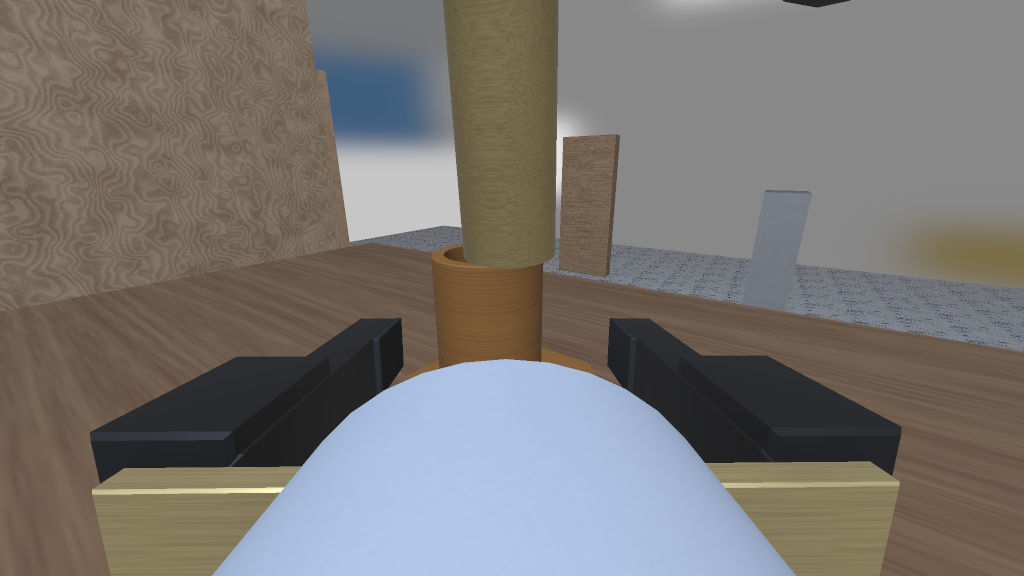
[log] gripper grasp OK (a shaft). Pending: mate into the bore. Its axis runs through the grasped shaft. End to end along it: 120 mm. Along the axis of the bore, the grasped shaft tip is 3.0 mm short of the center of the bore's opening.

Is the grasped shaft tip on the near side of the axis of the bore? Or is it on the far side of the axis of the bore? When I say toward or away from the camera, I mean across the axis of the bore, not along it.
near side

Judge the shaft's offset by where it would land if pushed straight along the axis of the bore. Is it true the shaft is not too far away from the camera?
Yes

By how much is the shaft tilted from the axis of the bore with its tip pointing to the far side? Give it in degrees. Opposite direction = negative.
4

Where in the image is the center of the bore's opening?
(487, 252)

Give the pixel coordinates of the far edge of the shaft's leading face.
(508, 241)

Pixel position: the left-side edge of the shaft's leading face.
(464, 255)

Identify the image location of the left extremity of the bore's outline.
(444, 253)

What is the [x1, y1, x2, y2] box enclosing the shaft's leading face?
[463, 241, 555, 268]

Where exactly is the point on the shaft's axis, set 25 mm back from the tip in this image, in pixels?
(506, 176)

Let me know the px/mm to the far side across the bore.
0.6

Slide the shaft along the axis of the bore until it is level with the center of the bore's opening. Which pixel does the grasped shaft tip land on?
(509, 262)

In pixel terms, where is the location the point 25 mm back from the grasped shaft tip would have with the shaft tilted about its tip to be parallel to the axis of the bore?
(508, 176)

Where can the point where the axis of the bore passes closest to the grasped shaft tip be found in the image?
(487, 244)
